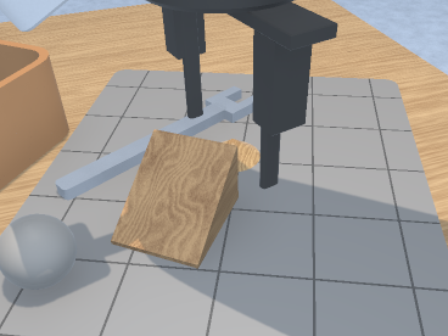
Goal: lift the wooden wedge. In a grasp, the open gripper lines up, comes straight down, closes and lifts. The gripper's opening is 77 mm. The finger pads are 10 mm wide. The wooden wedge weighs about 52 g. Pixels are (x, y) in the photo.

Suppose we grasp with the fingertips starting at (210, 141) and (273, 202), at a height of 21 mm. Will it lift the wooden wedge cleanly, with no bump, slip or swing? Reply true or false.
false
